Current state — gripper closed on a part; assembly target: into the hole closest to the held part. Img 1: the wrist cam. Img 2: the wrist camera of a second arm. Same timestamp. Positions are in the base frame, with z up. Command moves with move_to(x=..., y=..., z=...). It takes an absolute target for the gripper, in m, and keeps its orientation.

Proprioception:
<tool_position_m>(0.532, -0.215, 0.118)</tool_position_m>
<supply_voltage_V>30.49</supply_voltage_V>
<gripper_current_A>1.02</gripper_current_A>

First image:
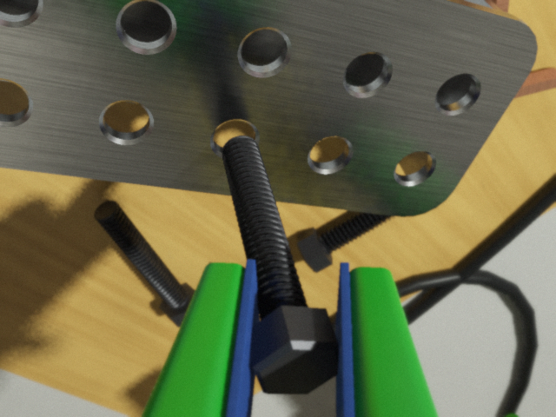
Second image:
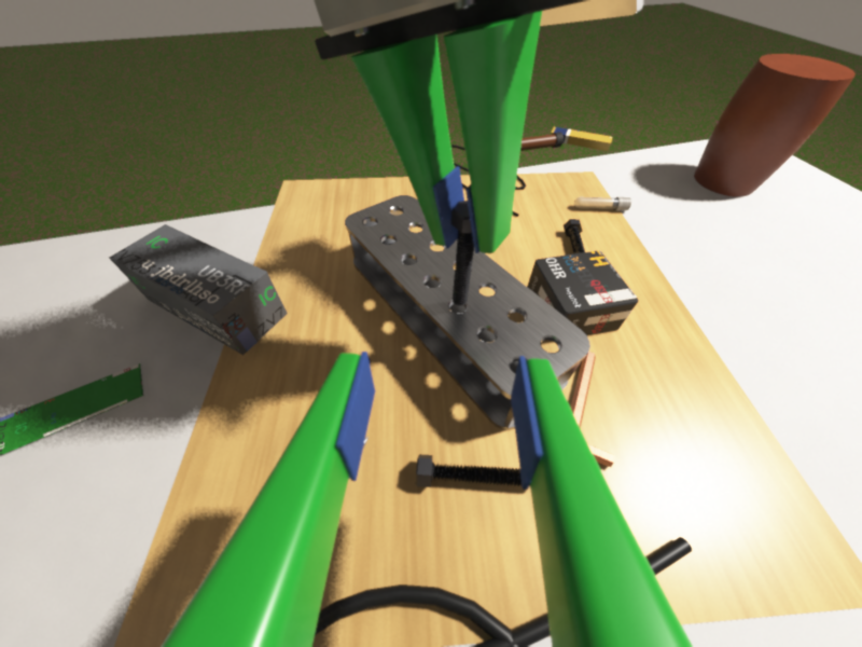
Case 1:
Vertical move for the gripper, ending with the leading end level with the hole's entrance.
move_to(x=0.532, y=-0.215, z=0.114)

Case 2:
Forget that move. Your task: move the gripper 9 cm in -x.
move_to(x=0.442, y=-0.215, z=0.118)

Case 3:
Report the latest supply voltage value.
30.49 V
